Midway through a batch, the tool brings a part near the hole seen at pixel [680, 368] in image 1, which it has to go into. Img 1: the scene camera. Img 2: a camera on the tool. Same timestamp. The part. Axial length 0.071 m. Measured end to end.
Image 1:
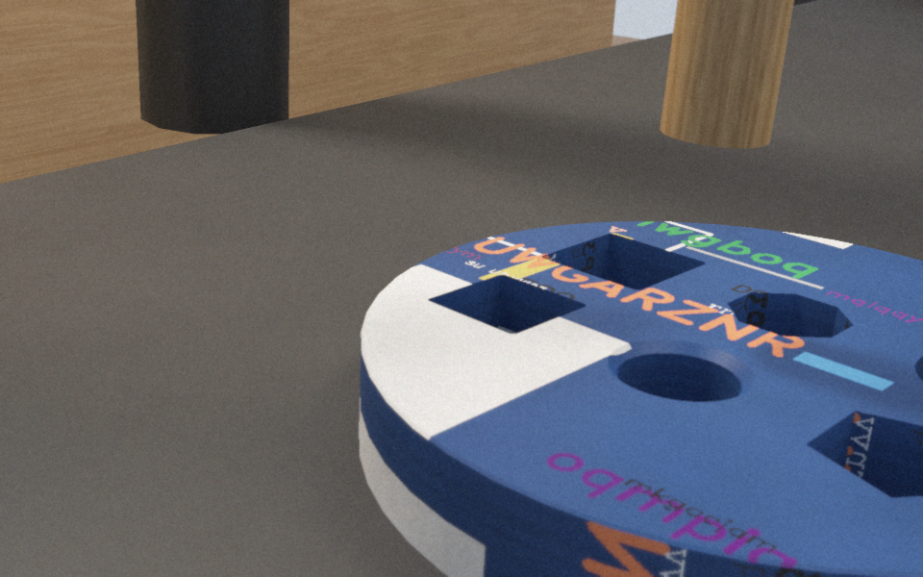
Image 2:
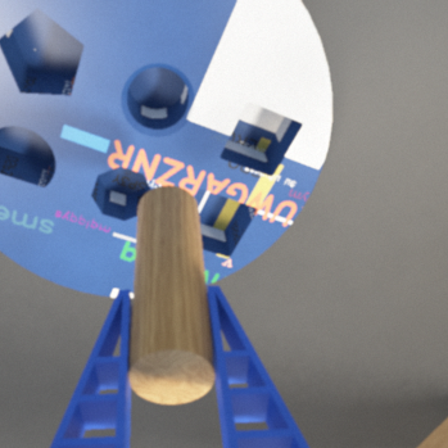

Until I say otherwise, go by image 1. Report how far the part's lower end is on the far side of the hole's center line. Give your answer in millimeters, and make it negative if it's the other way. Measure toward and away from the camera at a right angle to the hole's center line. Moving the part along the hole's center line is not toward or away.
+21.8
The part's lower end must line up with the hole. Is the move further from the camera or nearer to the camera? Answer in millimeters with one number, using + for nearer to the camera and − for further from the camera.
+21.8
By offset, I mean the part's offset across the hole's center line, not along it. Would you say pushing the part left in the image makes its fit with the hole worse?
No
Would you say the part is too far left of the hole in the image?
No
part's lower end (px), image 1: [714, 134]
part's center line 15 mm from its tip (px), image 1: [726, 54]
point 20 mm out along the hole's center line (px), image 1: [693, 266]
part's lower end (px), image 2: [168, 212]
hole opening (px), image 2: [157, 101]
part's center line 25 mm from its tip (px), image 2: [169, 258]
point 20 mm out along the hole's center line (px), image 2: [158, 125]
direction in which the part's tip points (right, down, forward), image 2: [0.00, -0.69, 0.72]
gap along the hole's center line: 38.9 mm
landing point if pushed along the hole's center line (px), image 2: [165, 157]
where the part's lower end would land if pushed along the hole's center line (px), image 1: [689, 325]
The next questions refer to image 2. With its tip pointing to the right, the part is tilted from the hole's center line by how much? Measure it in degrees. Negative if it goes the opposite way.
+1
